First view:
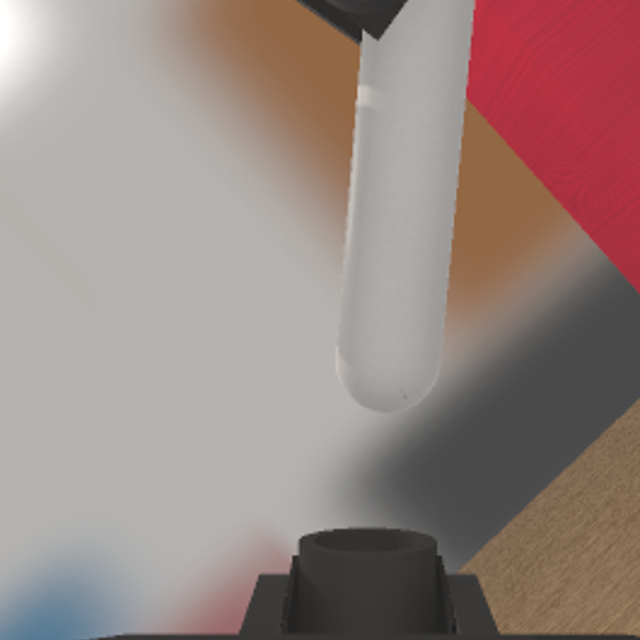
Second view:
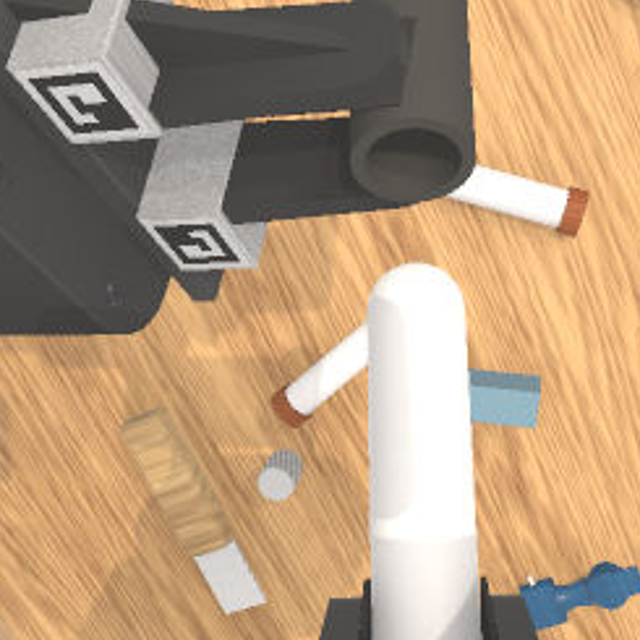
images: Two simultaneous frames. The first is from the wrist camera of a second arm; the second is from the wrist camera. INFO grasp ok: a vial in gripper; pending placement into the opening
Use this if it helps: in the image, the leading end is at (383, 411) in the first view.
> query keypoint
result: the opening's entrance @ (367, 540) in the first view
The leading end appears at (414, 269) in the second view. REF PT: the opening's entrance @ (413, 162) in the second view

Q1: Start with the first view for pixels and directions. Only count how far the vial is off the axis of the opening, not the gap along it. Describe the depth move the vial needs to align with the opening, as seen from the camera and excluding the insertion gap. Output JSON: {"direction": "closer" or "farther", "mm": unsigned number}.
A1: {"direction": "farther", "mm": 0.7}

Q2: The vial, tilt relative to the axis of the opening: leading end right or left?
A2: Left

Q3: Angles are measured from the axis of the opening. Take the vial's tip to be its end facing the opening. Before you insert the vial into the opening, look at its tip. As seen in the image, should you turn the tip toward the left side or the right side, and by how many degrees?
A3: The right side, 5 degrees

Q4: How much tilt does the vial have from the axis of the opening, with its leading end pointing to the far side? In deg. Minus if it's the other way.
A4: 1
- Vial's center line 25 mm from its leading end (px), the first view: (400, 224)
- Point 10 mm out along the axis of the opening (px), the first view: (367, 468)
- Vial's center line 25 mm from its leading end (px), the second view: (419, 430)
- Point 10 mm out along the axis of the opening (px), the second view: (414, 216)
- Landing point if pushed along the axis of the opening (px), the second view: (412, 172)
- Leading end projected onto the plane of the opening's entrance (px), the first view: (383, 541)
